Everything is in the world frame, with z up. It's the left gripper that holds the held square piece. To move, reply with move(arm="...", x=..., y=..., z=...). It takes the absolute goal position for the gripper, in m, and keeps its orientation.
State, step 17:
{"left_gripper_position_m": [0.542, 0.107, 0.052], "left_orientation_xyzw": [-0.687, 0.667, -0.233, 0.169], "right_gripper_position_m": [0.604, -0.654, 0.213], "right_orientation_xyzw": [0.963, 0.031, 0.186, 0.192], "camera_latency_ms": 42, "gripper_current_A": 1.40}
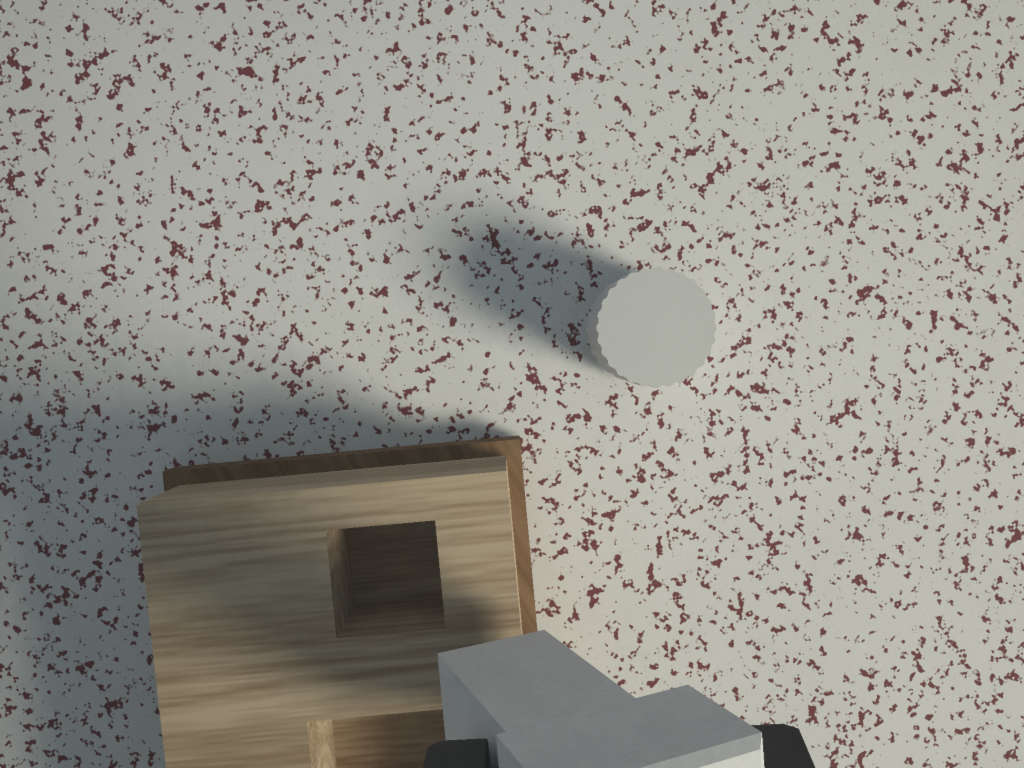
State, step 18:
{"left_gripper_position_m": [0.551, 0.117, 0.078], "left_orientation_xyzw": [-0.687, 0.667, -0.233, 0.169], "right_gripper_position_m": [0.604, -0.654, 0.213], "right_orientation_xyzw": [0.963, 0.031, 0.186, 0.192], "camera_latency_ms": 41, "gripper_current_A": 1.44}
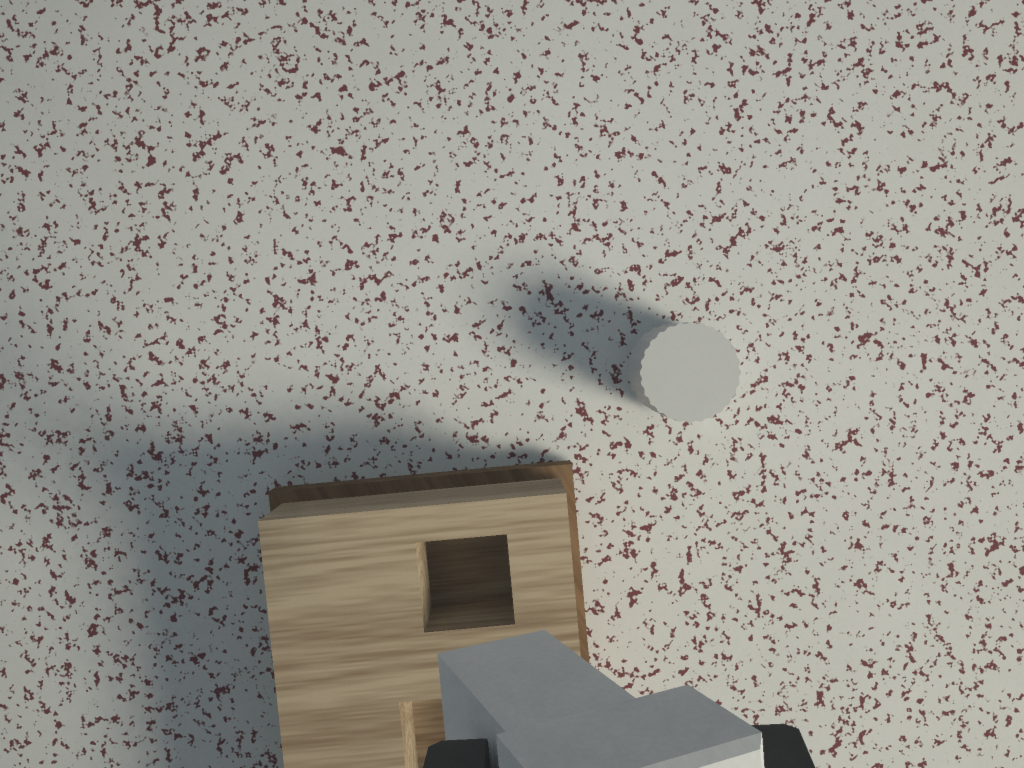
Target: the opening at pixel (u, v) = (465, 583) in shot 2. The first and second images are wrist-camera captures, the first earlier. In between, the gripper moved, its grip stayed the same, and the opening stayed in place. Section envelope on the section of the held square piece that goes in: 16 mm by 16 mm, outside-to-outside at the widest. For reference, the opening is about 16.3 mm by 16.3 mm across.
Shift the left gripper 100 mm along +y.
move(arm="left", x=0.551, y=0.217, z=0.078)
